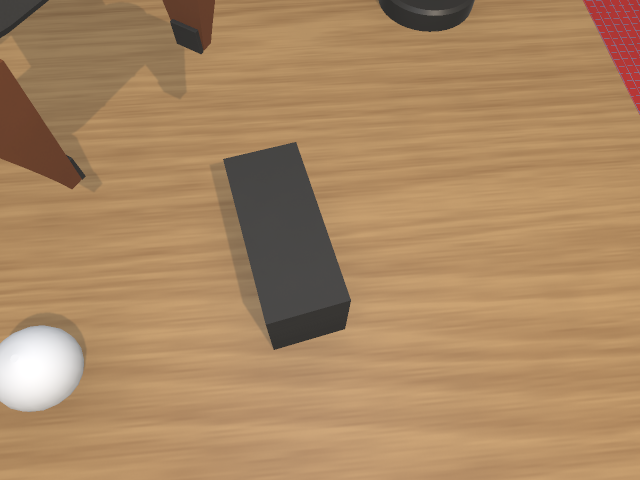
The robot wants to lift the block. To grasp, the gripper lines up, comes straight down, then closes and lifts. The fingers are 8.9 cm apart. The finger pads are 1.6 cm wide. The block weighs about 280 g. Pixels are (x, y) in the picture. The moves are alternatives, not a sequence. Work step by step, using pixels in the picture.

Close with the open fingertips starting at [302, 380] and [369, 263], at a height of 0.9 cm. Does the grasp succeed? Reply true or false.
Way in: clear.
The fingers overlap it by 4.8 cm from their tips.
They meet a corner or a slope.
That's too steep for friction to hold.
Answer: false

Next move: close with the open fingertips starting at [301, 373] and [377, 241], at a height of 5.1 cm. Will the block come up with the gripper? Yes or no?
Way in: clear.
The fingers overlap it by 0.6 cm from their tips.
They meet a corner or a slope.
That's too steep for friction to hold.
Answer: No

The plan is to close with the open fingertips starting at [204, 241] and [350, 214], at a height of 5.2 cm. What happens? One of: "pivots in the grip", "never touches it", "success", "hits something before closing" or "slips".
Way in: clear.
The fingers overlap it by 0.5 cm from their tips.
Width at the pads: 4.9 cm
Once gripped, the pads press on it head-on.
Weight: about 280 g
Center of mass: [285, 245], 0.1 cm horizontally from the middle of where it's gripped
The pads can hold that.
Answer: success

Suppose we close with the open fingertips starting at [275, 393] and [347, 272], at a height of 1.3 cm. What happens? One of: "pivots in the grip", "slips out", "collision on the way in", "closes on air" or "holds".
Way in: clear.
The fingers overlap it by 4.4 cm from their tips.
They meet a corner or a slope.
That's too steep for friction to hold.
Answer: slips out

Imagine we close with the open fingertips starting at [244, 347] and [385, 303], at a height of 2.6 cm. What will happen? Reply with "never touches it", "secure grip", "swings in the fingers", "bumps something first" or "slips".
Way in: clear.
The fingers overlap it by 3.1 cm from their tips.
Width at the pads: 4.7 cm
Once gripped, the pads press on it head-on.
Weight: about 280 g
Center of mass: [285, 245], 5.5 cm horizontally from the middle of where it's gripped
The pads can hold that.
Answer: secure grip
